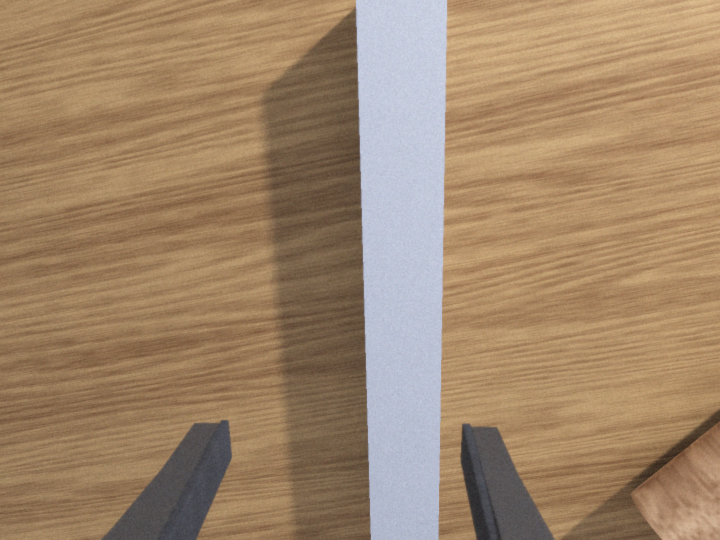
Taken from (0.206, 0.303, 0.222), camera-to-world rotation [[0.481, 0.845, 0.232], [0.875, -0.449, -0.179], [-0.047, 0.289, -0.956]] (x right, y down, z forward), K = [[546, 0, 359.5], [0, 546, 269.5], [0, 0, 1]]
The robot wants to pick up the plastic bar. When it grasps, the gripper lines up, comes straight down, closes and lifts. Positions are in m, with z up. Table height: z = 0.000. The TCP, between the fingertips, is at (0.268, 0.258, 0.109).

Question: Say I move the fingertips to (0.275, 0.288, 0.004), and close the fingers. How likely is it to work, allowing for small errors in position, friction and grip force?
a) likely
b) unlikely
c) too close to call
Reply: c

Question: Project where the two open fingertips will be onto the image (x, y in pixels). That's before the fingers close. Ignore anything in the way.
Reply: (368, 274) and (500, 274)

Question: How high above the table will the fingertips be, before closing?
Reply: 0.004 m

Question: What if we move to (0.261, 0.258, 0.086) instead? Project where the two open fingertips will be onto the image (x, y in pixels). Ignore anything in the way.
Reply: (239, 370) and (438, 372)

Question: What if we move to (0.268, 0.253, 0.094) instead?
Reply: (231, 412) and (436, 415)

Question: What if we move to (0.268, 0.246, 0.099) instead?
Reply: (204, 434) and (414, 437)
